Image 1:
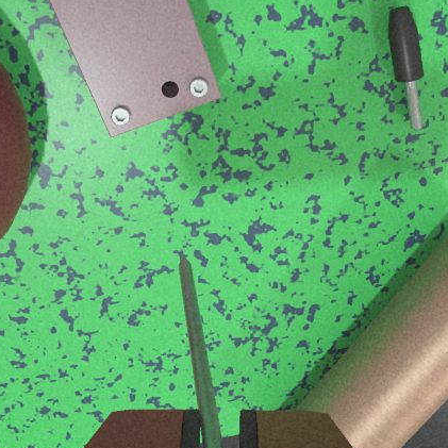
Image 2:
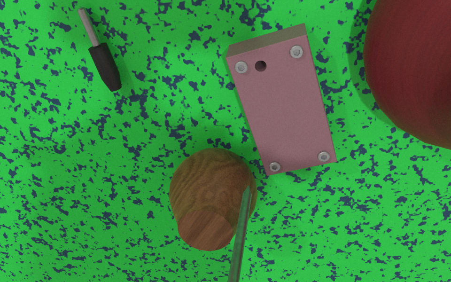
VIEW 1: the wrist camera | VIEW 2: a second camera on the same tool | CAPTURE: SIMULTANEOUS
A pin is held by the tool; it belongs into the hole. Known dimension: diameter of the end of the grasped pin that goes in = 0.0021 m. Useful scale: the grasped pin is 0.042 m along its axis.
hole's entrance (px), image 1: [170, 89]
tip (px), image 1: [183, 256]
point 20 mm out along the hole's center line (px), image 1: [171, 109]
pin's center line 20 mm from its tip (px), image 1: [195, 336]
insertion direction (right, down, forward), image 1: [-0.11, -0.37, 0.92]
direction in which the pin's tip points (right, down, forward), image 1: [-0.15, -0.38, 0.91]
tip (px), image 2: [248, 186]
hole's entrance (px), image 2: [260, 66]
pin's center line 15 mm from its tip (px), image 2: [241, 231]
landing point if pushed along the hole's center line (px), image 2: [261, 56]
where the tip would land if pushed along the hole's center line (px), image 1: [170, 104]
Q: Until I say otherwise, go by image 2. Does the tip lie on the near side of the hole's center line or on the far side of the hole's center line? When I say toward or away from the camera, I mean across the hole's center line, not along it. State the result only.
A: near side
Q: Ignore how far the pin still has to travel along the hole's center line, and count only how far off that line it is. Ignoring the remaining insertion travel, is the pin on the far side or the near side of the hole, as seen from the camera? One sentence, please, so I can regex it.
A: It is on the near side.
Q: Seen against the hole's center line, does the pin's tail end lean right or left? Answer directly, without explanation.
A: left
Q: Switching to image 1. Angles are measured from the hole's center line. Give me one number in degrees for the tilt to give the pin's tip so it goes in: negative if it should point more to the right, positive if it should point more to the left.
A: -2°
